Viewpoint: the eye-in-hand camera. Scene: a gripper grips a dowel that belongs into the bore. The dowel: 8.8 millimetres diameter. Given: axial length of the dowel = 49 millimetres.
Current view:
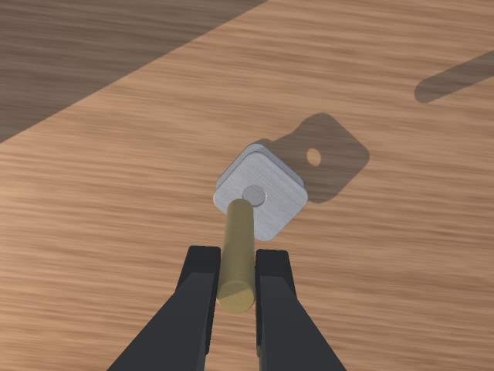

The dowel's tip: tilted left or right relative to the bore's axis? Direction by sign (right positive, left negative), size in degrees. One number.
0.0
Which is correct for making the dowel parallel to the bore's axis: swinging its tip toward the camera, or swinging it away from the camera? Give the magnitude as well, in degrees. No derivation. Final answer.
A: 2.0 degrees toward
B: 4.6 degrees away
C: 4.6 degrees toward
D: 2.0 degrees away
D
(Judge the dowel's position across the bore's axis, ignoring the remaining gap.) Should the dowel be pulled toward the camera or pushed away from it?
pushed
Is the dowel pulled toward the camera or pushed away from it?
pulled
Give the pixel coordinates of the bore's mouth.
(254, 196)
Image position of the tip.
(240, 210)
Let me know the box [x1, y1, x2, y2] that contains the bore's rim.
[242, 185, 265, 207]
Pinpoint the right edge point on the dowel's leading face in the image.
(253, 210)
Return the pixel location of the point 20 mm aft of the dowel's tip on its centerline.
(238, 238)
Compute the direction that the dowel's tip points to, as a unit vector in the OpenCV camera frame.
[0.00, -0.35, 0.94]
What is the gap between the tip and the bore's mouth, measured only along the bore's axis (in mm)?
27.8 mm
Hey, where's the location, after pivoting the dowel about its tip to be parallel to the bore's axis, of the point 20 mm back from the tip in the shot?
(238, 236)
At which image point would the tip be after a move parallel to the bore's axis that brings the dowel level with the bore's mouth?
(241, 184)
